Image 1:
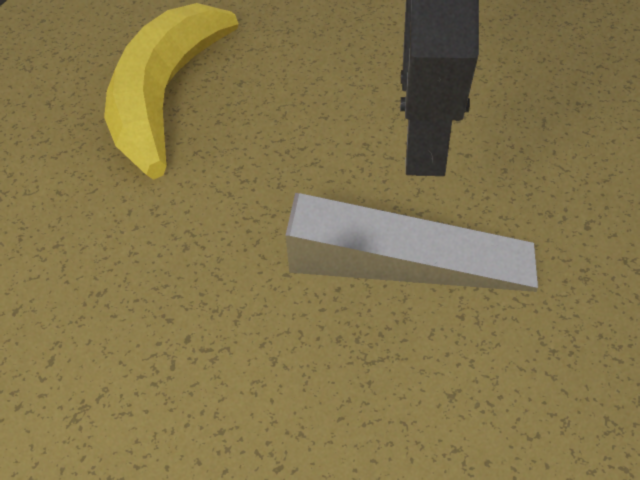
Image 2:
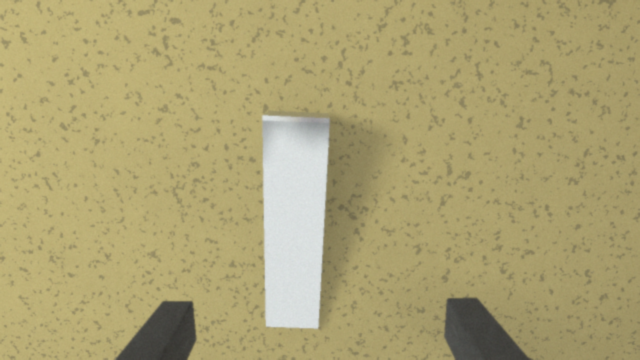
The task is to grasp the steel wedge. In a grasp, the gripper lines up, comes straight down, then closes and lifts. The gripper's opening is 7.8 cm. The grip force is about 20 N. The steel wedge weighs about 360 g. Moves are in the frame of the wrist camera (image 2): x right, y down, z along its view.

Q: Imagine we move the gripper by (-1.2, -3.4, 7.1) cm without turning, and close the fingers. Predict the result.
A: It's held firmly, and lifts cleanly.
